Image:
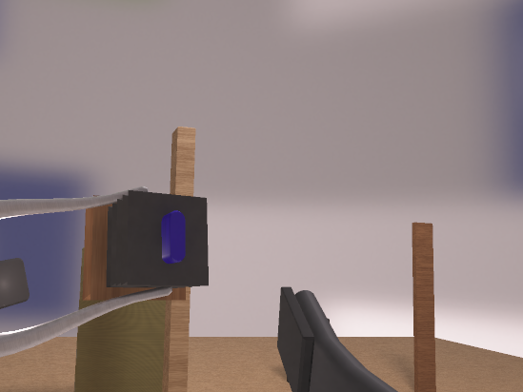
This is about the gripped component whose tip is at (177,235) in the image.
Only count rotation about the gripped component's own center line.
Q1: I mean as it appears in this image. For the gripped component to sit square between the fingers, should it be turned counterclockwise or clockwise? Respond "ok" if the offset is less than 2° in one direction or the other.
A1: Counterclockwise
